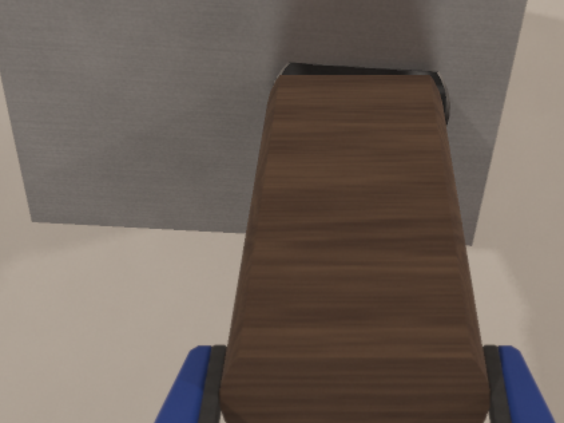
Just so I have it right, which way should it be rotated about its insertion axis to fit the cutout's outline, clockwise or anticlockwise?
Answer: Clockwise

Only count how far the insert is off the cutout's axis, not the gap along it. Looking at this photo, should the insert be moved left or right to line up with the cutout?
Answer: It should be moved right.
